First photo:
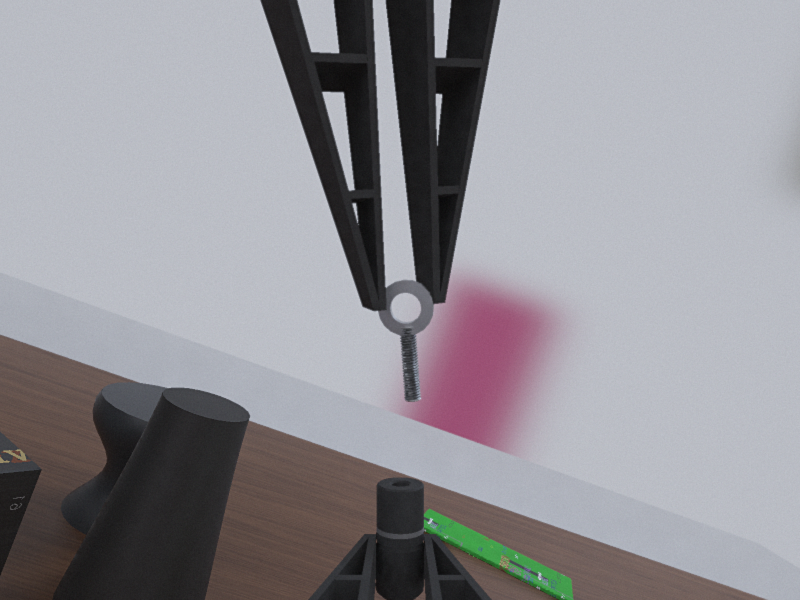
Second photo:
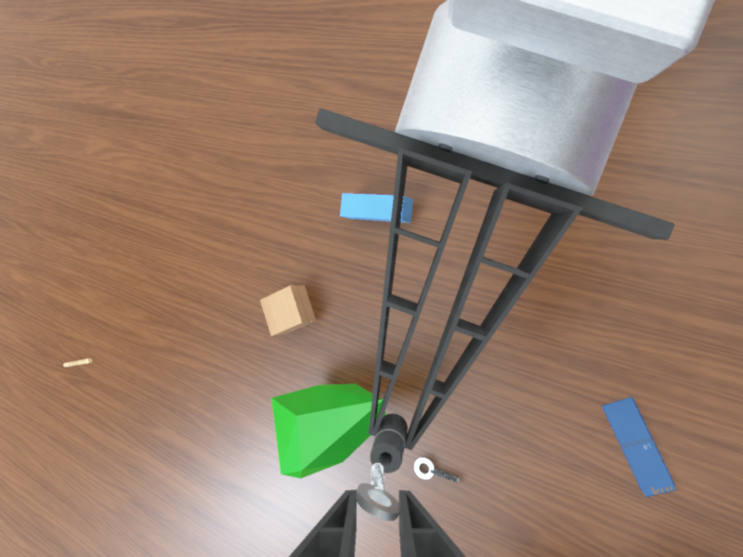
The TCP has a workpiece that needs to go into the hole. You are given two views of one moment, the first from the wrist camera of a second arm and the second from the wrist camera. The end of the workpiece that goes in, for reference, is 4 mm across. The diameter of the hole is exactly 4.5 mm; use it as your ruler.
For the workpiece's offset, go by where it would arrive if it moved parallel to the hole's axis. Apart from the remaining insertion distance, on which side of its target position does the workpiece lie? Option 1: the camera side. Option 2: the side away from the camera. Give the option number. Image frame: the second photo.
1
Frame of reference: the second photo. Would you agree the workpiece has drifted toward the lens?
Yes
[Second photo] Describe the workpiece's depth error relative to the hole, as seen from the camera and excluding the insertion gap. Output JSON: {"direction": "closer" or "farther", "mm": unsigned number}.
{"direction": "closer", "mm": 8.3}
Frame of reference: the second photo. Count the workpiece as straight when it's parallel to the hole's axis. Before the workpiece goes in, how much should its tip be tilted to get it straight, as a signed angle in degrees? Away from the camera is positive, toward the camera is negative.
-10°
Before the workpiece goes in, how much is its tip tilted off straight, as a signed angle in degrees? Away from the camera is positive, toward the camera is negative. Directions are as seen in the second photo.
+10°
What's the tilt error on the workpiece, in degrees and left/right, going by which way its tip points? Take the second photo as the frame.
6° left
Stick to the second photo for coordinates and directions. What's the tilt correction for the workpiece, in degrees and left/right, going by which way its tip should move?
6° right
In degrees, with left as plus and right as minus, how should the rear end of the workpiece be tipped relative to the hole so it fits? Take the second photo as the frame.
+6°
